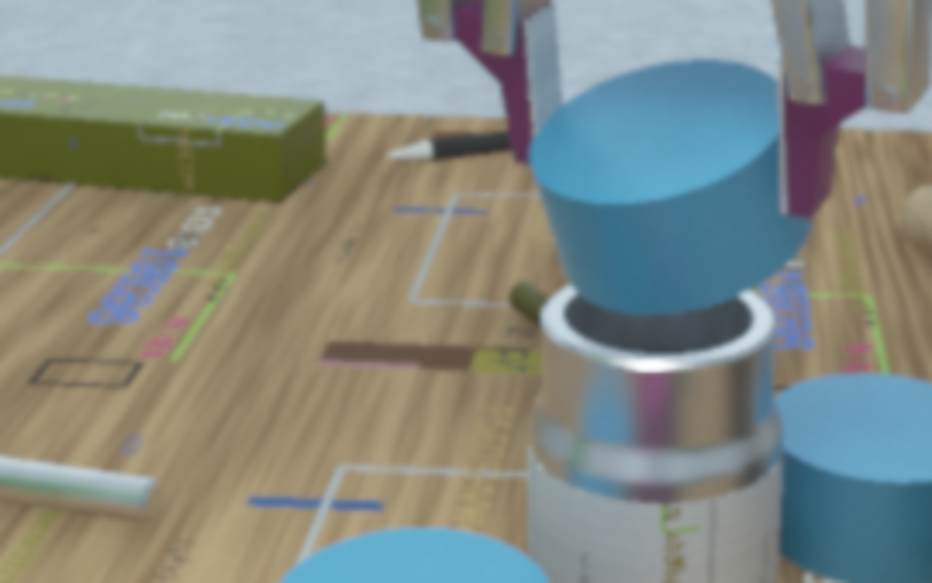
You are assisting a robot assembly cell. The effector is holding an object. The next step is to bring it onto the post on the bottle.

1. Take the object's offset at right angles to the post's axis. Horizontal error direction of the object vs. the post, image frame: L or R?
R

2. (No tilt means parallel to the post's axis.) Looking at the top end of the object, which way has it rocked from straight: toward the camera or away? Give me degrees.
Toward the camera, 13°

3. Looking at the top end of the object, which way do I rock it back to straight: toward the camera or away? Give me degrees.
Away from the camera, 13°

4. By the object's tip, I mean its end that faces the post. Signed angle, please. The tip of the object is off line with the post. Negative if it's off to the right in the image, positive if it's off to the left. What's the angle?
-14°

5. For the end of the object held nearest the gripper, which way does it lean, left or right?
left

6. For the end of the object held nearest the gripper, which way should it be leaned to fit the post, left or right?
right
